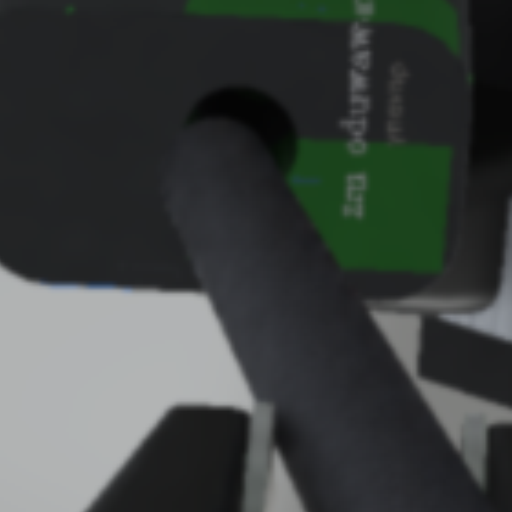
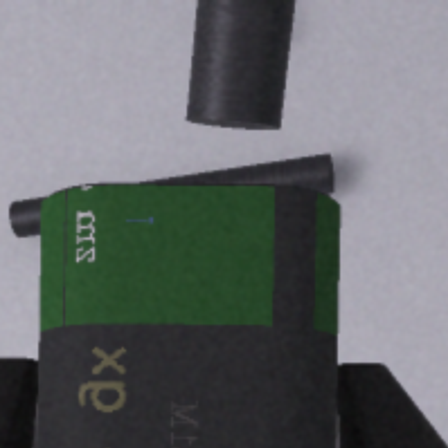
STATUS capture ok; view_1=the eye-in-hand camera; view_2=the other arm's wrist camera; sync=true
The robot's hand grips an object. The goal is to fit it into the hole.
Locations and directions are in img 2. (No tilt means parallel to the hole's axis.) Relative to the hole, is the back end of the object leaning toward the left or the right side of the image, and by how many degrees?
Toward the right side, 5 degrees
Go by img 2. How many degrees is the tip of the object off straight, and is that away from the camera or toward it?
16°, away from the camera
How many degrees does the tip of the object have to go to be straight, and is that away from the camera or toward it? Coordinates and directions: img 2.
16°, toward the camera
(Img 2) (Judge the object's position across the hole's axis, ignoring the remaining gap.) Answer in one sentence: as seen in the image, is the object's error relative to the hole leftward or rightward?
Its error is rightward.
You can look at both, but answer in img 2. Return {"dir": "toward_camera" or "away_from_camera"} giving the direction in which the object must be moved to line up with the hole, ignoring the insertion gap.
{"dir": "toward_camera"}
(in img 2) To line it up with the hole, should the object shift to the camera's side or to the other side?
the camera's side
